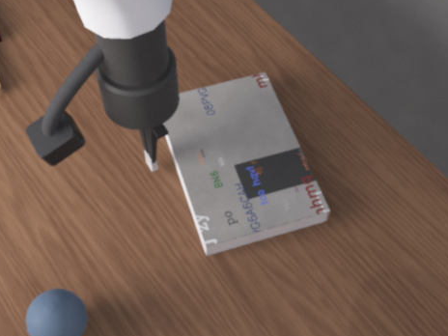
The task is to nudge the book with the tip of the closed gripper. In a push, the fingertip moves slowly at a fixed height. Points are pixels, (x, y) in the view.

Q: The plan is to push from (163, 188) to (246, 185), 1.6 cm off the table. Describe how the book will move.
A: It slides, and turns counterclockwise by about 30° (seen from above).

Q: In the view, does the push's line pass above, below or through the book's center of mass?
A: Below it

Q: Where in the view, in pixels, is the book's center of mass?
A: (237, 157)

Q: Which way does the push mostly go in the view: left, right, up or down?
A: right
